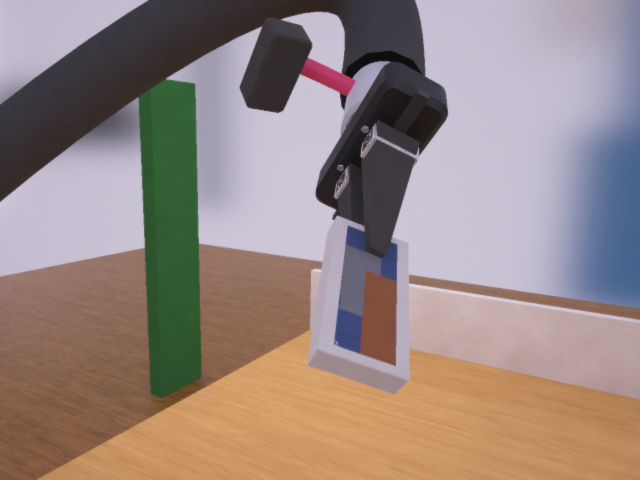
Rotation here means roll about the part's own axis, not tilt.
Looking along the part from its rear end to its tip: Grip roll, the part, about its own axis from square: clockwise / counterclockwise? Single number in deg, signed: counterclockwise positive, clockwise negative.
-4

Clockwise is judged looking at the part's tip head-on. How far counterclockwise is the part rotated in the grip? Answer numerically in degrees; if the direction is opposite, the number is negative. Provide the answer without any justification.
4
